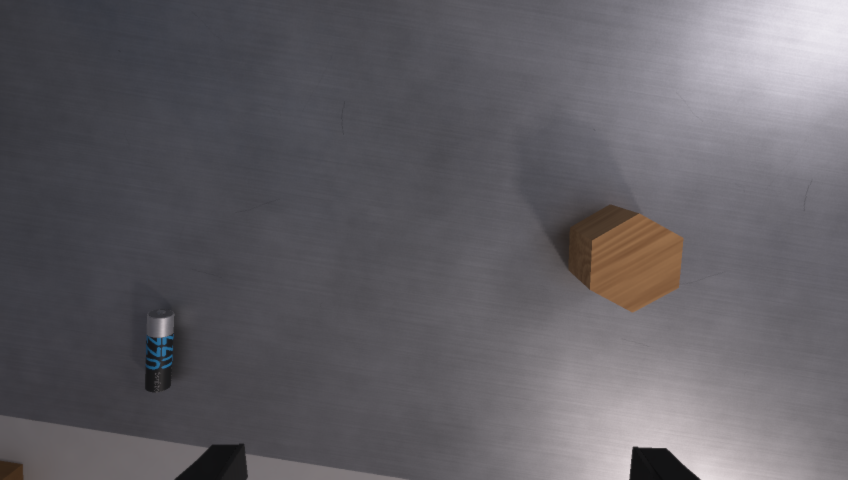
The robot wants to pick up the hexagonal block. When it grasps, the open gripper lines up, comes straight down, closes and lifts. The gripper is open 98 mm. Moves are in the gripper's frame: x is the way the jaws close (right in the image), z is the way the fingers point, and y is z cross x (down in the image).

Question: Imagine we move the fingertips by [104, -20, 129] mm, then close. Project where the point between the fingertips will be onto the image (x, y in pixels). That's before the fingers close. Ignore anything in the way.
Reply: [630, 259]

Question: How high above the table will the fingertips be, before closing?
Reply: 27 mm

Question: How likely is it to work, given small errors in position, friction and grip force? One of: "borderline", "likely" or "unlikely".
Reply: likely

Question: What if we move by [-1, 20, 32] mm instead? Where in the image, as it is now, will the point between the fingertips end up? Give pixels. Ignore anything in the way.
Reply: [434, 446]

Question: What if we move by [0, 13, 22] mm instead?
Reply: [436, 448]
